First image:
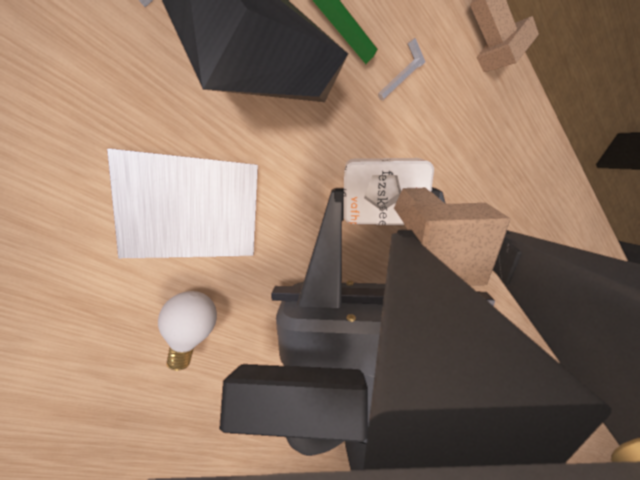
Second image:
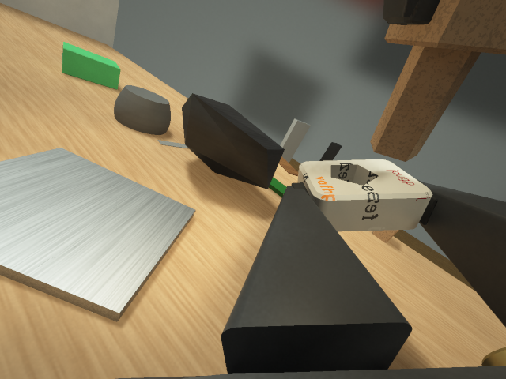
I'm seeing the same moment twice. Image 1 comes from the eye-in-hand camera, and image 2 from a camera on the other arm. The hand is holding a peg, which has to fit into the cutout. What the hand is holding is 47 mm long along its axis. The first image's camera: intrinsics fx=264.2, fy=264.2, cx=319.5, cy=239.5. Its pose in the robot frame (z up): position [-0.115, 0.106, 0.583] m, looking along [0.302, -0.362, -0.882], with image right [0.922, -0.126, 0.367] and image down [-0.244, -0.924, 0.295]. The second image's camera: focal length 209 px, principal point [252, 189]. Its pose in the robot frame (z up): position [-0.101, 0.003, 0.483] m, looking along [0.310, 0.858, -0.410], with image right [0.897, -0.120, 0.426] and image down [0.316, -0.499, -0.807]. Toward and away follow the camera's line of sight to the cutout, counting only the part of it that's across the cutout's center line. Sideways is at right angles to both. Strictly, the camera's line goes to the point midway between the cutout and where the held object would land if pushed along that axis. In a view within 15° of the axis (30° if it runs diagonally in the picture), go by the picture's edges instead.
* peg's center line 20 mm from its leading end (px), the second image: [421, 94]

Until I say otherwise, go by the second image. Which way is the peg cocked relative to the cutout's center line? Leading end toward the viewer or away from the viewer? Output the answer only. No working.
away

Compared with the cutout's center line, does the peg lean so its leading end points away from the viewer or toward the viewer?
away
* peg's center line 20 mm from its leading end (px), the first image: [427, 220]

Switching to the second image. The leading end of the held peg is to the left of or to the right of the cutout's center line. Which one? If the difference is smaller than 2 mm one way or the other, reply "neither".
right

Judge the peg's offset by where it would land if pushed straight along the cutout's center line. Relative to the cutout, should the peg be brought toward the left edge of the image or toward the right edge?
It should be brought toward the left edge.
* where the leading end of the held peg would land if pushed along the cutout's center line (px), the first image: [407, 196]
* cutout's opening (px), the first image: [383, 191]
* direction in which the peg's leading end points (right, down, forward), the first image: [-0.02, -0.49, 0.87]
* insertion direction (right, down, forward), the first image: [0.09, -0.39, 0.92]
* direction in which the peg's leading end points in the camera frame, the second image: [-0.08, 0.79, 0.61]
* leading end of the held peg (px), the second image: [391, 150]
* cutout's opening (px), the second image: [351, 173]

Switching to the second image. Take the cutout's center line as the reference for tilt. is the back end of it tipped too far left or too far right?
right

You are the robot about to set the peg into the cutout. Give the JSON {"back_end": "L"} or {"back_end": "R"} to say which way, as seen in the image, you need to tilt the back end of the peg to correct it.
{"back_end": "L"}
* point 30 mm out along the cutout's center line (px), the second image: [371, 95]
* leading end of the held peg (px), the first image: [411, 202]
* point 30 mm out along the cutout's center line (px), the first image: [393, 208]
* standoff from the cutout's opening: 10.7 mm
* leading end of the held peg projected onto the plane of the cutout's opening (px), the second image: [383, 175]

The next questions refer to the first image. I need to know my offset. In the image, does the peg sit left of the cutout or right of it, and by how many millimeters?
Right of it, 11.8 mm
